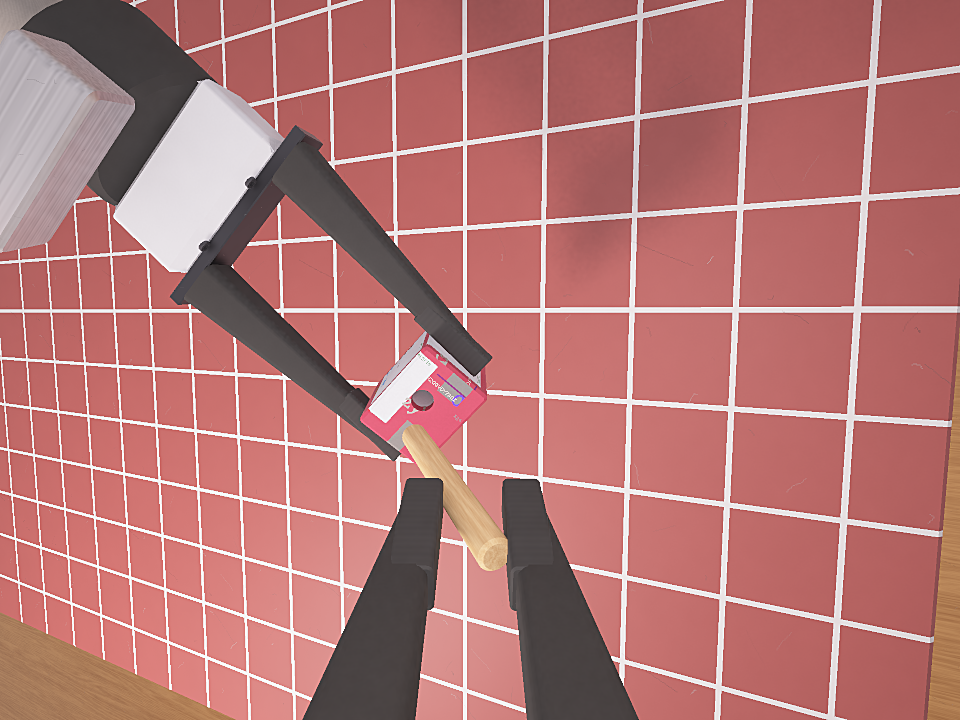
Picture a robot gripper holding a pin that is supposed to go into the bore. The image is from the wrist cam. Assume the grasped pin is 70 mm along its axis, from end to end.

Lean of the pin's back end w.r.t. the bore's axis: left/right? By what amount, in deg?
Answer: right, 20.2°

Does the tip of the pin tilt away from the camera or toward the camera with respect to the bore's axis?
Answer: away

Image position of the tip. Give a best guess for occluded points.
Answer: [413, 434]

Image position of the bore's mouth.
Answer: [422, 400]

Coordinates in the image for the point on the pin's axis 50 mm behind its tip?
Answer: [465, 510]

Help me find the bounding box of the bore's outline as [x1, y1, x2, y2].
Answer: [410, 389, 433, 411]

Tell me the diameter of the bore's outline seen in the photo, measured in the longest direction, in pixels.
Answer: 23 px

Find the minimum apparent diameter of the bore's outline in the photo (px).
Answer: 21 px

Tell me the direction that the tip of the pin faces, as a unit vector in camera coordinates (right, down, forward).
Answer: [-0.36, -0.25, 0.90]

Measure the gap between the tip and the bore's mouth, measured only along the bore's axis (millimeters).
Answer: 30.7 mm

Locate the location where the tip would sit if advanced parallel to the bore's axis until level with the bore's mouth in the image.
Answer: [422, 400]
